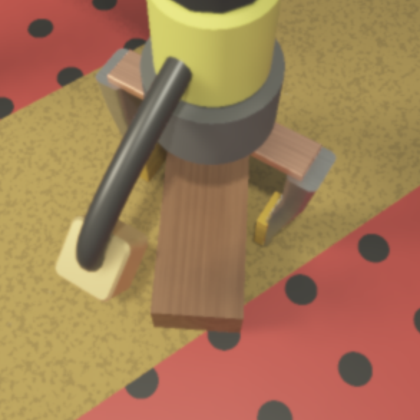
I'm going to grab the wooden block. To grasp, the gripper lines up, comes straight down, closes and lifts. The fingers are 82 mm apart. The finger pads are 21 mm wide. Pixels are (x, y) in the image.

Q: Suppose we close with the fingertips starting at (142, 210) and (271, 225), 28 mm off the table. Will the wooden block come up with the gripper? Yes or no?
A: Yes
